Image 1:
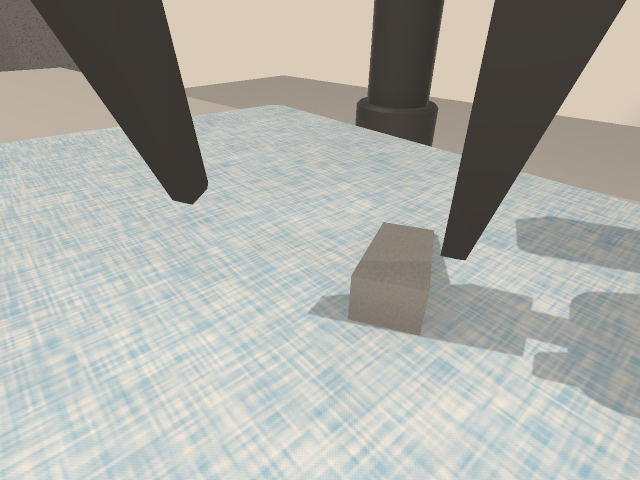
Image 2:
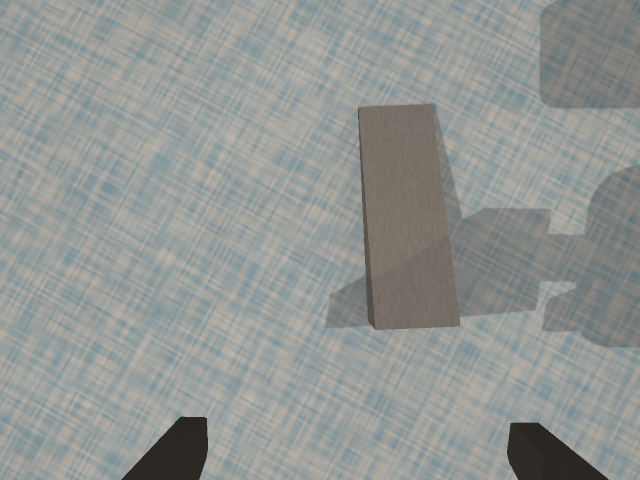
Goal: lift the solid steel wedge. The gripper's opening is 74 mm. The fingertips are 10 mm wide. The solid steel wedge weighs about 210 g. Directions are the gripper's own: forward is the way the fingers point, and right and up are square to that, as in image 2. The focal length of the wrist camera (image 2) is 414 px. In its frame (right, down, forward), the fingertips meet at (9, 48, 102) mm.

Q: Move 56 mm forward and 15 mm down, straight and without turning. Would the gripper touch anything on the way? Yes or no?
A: Yes

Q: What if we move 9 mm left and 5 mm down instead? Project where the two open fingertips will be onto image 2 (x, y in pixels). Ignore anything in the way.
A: (172, 449) and (471, 454)

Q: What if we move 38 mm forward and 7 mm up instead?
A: (237, 338) and (460, 341)

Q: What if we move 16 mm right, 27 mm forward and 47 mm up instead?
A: (280, 226) and (539, 231)
